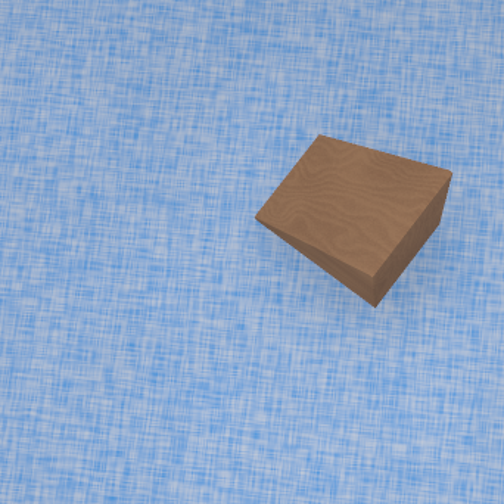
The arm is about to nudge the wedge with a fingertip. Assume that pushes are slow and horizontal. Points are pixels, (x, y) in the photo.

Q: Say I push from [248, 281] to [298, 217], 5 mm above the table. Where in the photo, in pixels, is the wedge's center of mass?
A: [363, 220]

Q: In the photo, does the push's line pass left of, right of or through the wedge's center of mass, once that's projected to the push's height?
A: Left of it

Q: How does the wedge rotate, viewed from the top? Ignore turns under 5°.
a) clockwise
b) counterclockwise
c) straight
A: a
